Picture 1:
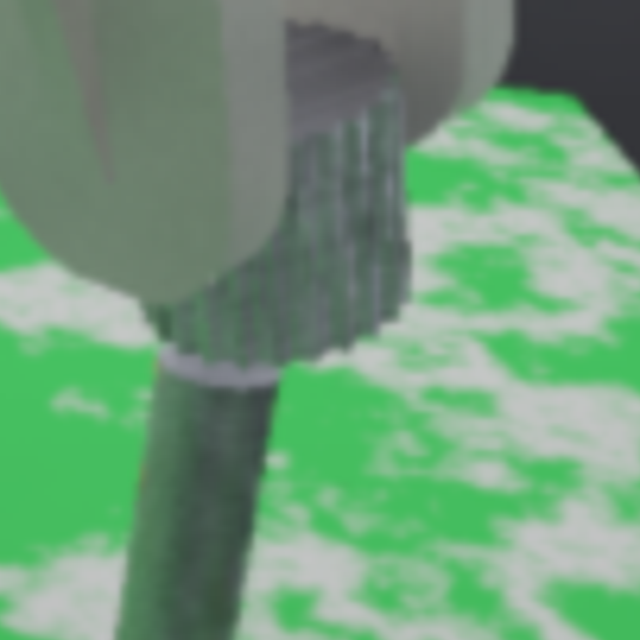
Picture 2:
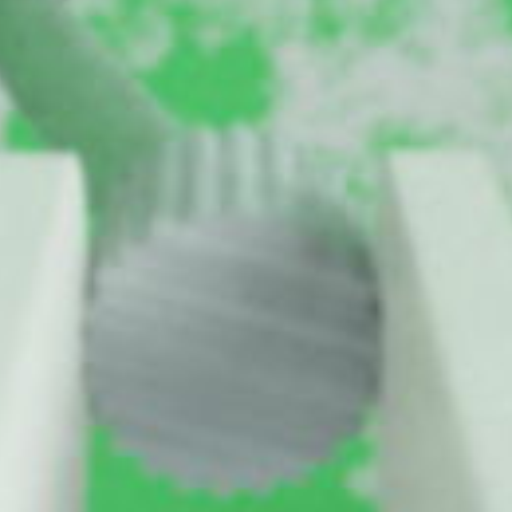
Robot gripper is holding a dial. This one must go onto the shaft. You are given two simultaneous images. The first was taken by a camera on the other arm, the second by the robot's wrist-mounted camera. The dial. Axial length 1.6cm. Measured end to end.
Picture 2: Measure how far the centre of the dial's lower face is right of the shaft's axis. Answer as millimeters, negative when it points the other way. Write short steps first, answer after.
Leading end at (230, 259), shaft at (168, 210)
Gap along the axis ≈ 5.0 mm
Pushed straight on, it lands at (207, 230)
Its miss has a component of 38.7 px right
Scale that way ≈ 14.91 px/mm
Offset = 38.7 / 14.91 = 2.6 mm
Answer: 2.6
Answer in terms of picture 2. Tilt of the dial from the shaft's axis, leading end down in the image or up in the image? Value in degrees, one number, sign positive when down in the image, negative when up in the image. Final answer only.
3
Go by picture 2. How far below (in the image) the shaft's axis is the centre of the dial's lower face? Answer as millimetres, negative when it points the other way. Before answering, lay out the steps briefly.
Leading end at (230, 259), shaft at (168, 210)
Gap along the axis ≈ 5.0 mm
Pushed straight on, it lands at (207, 230)
Its miss has a component of 23.9 px down in the image
Scale that way ≈ 14.4 px/mm
Offset = 23.9 / 14.4 = 1.7 mm
Answer: 1.7
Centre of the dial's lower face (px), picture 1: (276, 294)
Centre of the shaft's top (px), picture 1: (219, 363)
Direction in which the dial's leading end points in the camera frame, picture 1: [0.06, 0.87, 0.49]
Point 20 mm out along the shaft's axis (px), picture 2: (268, 336)
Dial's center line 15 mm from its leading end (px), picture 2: (231, 351)
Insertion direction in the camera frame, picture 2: [-0.28, -0.41, 0.87]
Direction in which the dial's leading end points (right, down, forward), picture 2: [0.03, -0.39, 0.92]
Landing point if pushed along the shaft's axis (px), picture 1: (264, 364)
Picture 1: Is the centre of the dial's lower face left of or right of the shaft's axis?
Right
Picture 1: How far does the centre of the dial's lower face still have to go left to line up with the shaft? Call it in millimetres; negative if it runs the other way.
2.9
